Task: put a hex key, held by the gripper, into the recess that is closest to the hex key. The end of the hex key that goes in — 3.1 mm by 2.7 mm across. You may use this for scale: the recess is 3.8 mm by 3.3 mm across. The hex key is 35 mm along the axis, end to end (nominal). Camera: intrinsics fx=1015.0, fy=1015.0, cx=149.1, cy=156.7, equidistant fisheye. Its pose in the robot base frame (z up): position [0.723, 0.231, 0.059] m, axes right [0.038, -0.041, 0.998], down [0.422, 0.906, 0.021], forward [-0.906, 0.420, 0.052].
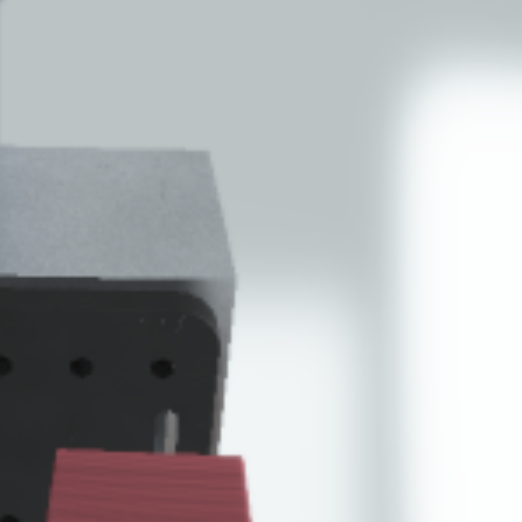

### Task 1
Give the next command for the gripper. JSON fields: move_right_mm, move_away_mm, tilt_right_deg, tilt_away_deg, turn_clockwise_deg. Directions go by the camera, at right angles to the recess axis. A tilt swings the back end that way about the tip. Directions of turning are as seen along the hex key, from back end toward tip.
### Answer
{"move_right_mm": 0.0, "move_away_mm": 0.5, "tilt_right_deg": 5, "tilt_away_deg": 4, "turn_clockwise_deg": 0}
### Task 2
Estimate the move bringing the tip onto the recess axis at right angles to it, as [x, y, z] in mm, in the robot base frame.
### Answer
[0.0, 0.5, 0.0]
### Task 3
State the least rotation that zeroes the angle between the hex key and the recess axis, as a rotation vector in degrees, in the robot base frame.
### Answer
[0, -6, 4]
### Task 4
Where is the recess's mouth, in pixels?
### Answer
(162, 368)
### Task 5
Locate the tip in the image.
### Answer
(167, 418)
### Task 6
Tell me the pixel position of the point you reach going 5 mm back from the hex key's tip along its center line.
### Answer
(165, 441)
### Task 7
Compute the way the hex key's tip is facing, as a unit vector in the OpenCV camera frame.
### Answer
[0.06, -0.36, 0.93]
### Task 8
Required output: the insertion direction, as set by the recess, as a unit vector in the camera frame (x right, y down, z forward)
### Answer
[-0.04, -0.42, 0.91]
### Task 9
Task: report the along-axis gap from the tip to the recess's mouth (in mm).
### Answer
11.7
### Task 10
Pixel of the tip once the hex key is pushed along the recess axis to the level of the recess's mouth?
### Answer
(162, 365)
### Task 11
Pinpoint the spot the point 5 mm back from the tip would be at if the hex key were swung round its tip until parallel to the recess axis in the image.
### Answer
(169, 443)
